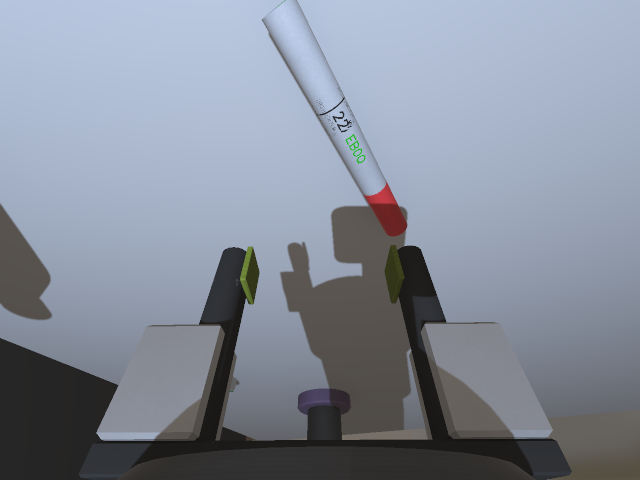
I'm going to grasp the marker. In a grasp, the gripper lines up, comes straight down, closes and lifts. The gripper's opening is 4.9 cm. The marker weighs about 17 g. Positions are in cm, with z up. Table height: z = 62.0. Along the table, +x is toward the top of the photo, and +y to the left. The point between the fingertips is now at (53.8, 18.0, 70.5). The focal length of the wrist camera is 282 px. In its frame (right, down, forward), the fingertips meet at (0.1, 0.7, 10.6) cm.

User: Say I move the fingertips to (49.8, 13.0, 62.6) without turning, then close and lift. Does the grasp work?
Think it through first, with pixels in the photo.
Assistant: Open fingertips: (357, 210) and (430, 209)
Their height above the table: 0.6 cm
Way in: clear.
The fingers overlap it by 1.0 cm from their tips.
Width at the pads: 2.7 cm
Once gripped, the pads press on it head-on.
Weight: about 17 g
Center of mass: (353, 147), 5.4 cm horizontally from the middle of where it's gripped
The pads can hold that.
Answer: Yes

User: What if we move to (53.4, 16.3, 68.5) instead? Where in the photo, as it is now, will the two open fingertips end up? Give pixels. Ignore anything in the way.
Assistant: (303, 230) and (415, 228)

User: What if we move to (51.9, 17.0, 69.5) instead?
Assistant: (287, 270) and (397, 269)

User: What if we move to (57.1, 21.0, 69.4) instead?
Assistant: (151, 166) and (303, 164)

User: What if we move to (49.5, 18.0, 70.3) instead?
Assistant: (271, 314) and (371, 313)
